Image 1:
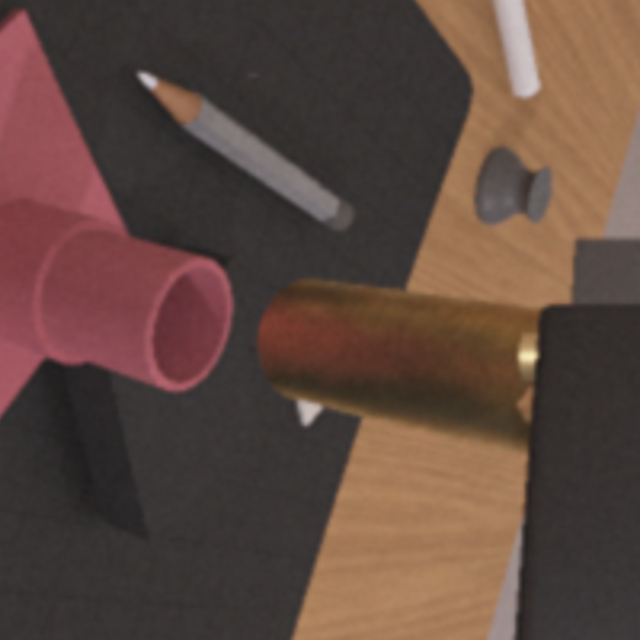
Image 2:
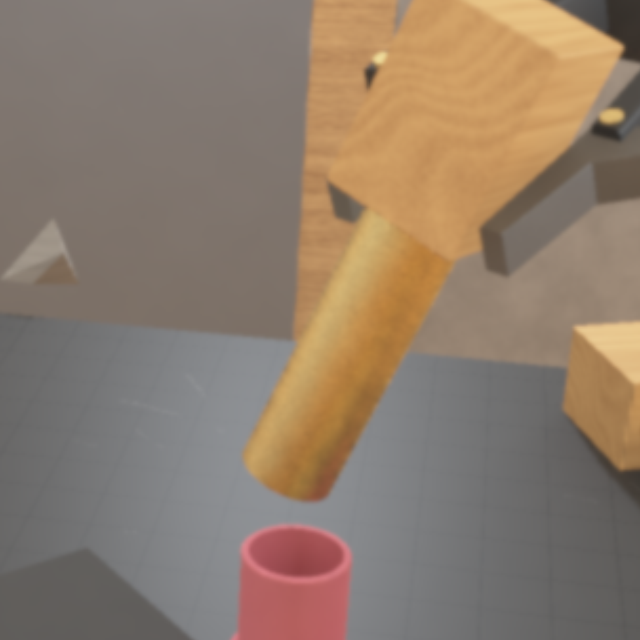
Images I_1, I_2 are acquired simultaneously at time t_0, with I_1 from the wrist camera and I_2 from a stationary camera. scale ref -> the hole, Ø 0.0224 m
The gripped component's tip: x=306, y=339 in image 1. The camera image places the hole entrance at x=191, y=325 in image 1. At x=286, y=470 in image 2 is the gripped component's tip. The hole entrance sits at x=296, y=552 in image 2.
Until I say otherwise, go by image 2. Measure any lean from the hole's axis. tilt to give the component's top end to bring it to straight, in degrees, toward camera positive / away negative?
-4°
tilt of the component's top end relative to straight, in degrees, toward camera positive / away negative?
+4°
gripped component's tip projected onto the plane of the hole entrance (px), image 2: x=281, y=559
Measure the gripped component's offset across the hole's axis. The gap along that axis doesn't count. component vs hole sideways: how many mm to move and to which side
3.3 mm, right
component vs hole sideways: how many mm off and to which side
3.3 mm, left
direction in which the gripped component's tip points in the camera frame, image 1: [-0.80, -0.11, 0.59]
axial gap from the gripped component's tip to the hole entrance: 23.3 mm
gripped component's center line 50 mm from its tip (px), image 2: x=381, y=289
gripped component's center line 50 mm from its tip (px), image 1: x=513, y=377
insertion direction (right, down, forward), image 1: [-0.93, -0.24, 0.27]
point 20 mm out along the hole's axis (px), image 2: x=301, y=476
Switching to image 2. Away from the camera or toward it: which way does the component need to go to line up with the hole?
away
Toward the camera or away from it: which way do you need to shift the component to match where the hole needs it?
Away
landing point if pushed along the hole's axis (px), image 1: x=206, y=309
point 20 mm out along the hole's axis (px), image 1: x=276, y=352
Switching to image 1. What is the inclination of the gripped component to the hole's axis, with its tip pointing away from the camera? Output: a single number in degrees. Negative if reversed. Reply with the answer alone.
+21
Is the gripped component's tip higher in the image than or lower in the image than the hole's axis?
higher
